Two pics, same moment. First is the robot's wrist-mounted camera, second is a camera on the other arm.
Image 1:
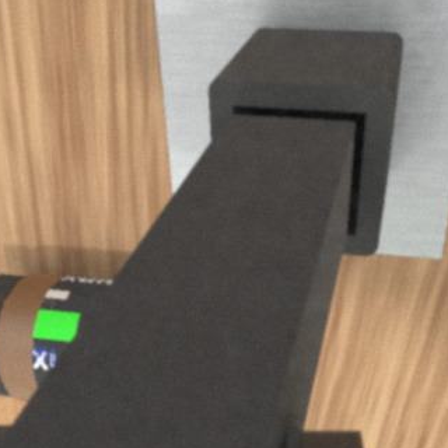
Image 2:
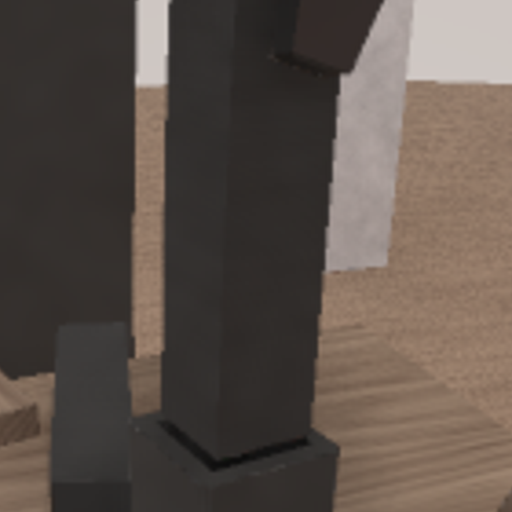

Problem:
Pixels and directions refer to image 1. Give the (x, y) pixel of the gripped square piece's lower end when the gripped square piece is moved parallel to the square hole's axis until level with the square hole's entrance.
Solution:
(292,172)
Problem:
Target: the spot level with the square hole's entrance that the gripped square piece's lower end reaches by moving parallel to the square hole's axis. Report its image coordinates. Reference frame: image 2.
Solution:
(234,434)
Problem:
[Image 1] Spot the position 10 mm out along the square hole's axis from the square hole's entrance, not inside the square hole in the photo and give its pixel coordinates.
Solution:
(289,192)
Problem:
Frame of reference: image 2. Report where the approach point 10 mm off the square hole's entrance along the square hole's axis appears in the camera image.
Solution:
(234,395)
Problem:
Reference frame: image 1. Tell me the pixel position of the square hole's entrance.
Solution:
(296,173)
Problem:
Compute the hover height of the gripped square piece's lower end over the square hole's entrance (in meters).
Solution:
0.0018
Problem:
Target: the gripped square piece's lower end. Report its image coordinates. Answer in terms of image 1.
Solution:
(291,175)
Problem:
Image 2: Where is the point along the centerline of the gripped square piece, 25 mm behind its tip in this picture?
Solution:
(239,332)
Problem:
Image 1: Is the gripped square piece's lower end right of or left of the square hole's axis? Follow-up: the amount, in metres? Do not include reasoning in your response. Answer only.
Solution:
0.0009 m left
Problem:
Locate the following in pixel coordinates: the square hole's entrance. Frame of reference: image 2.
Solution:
(233,432)
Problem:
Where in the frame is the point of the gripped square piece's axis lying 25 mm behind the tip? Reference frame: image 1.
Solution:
(269,229)
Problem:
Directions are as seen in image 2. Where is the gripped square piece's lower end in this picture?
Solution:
(235,427)
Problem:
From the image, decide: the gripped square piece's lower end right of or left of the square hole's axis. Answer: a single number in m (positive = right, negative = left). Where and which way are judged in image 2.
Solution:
0.0005
